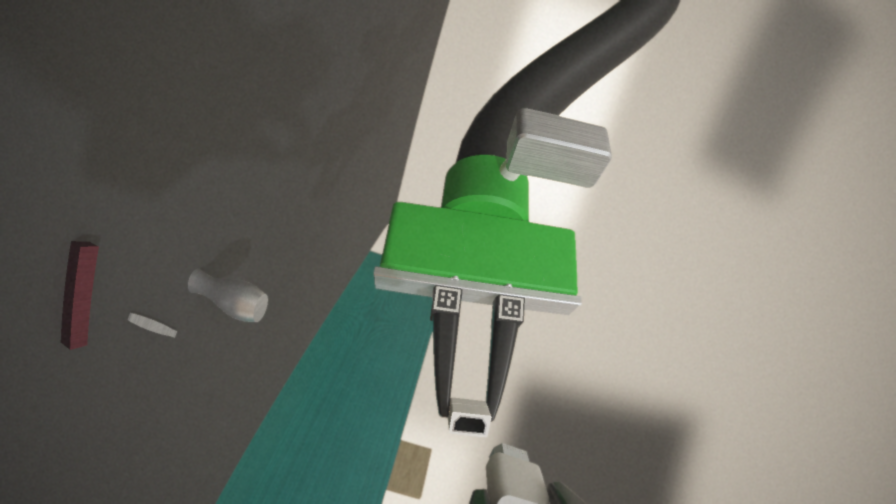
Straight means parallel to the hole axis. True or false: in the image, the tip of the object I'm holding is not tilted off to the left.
True
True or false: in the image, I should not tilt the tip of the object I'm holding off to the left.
False
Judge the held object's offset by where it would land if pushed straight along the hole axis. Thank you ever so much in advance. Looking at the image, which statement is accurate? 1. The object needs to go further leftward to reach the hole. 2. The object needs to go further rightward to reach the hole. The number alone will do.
1
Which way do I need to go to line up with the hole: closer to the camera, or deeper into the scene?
Deeper into the scene.
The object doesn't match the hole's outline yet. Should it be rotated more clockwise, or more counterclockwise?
It should be rotated more counterclockwise.
